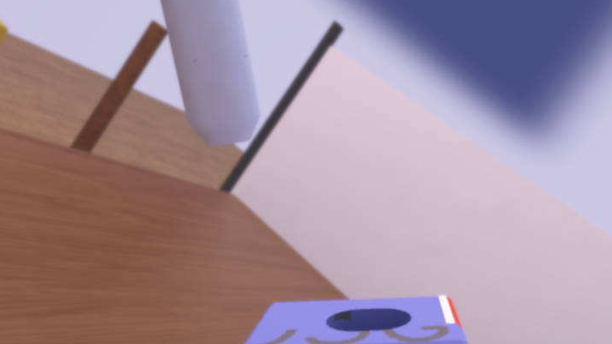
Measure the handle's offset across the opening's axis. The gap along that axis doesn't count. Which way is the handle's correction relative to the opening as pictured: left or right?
Right

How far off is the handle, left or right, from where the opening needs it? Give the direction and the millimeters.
22.0 mm left

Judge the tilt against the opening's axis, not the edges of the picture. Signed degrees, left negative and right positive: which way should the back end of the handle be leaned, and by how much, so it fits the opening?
+6°

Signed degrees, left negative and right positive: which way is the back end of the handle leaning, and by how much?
-6°

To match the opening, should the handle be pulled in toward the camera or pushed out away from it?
Pulled in

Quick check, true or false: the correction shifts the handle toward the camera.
True

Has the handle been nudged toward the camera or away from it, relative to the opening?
Away from it

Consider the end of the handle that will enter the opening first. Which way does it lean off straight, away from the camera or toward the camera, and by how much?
Away from the camera, 8°
